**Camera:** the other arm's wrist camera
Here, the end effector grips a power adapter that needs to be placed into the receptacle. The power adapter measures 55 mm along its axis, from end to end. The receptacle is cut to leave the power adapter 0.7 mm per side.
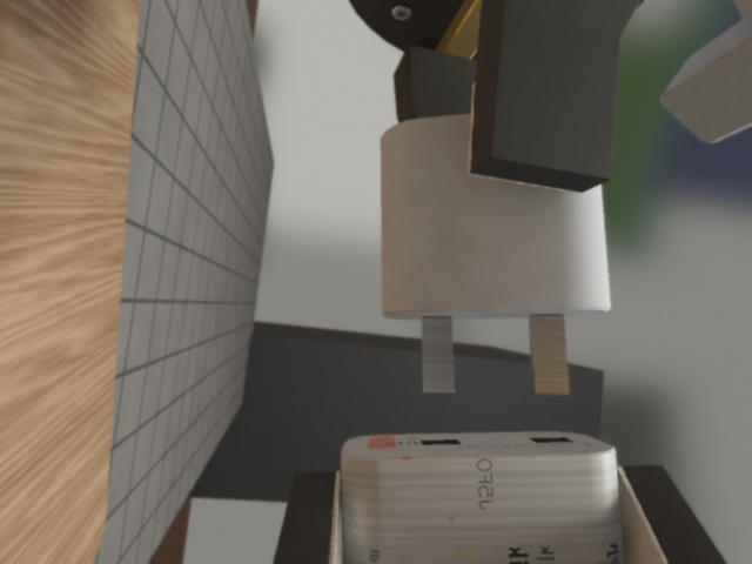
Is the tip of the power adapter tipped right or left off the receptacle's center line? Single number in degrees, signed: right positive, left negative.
-1
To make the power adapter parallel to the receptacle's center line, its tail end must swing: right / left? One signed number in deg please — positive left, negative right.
1
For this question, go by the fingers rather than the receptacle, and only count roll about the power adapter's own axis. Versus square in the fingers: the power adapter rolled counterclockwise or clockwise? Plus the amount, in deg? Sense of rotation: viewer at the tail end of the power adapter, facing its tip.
clockwise, 22°
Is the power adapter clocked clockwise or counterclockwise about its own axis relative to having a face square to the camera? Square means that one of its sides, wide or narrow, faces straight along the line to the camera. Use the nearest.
counterclockwise
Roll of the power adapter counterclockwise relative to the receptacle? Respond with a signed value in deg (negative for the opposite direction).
-8
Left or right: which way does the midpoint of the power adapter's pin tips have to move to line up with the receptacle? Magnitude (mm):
left, 0.2 mm
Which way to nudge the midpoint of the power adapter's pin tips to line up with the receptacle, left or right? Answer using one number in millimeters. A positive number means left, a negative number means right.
0.2
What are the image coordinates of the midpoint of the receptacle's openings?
[495, 441]
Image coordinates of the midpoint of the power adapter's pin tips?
[493, 394]
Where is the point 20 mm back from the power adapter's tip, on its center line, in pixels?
[489, 295]
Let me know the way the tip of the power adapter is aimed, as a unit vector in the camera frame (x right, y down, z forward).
[0.01, 0.99, -0.14]
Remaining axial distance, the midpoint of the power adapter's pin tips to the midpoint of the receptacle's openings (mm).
9.2 mm
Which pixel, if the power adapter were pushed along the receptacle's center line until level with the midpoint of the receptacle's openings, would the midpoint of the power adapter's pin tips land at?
[496, 441]
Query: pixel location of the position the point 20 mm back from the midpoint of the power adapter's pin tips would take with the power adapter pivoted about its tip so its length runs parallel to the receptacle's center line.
[488, 295]
